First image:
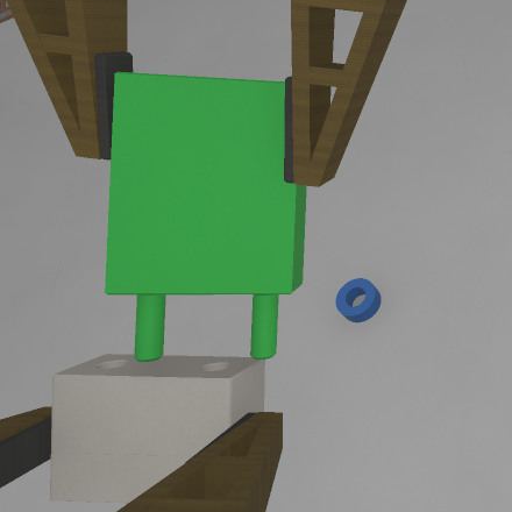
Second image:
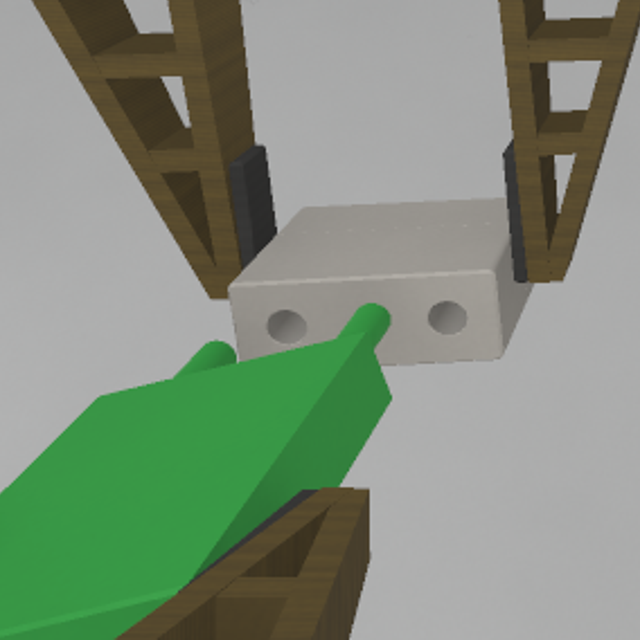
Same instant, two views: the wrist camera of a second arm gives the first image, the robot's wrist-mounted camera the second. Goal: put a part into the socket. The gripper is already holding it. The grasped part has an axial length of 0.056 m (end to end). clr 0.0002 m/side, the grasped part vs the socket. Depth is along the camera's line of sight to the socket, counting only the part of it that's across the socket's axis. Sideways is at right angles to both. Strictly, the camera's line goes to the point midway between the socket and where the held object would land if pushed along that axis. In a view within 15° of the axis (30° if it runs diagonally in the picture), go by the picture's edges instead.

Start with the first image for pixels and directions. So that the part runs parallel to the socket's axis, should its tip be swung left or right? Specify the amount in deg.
Right, 1.2°

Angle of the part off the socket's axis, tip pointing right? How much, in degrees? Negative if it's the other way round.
-1.2
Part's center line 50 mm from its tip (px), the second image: [65, 621]

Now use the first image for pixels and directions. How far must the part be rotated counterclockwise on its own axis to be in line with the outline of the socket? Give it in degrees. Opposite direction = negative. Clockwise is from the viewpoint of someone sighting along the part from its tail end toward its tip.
-12.4

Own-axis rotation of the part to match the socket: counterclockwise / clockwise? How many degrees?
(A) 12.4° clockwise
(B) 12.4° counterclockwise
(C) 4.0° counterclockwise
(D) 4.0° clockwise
A
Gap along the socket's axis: 1.6 mm
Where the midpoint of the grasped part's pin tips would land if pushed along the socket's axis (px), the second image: [302, 329]
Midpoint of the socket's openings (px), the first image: [164, 365]
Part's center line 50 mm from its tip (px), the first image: [217, 111]
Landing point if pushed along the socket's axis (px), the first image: [206, 365]
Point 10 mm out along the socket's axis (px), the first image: [165, 315]

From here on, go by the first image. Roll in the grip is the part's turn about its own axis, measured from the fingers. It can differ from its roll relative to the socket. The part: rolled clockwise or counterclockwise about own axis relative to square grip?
Counterclockwise
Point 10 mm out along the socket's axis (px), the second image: [339, 364]
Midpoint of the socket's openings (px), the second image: [367, 323]
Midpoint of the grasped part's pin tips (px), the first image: [206, 358]
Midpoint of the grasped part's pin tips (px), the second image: [297, 335]
